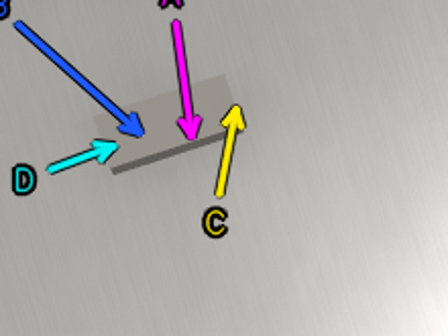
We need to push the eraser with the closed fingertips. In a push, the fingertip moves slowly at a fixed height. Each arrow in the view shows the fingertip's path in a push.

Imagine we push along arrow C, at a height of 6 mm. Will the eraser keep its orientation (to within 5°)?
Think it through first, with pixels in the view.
The push goes from (219, 194) to (236, 109).
In the view, it goes mostly up.
The center of mass is at (168, 124).
The push's line passes right of the center of mass.
Pushing up, right of the center of mass, turns it counterclockwise.
Answer: No
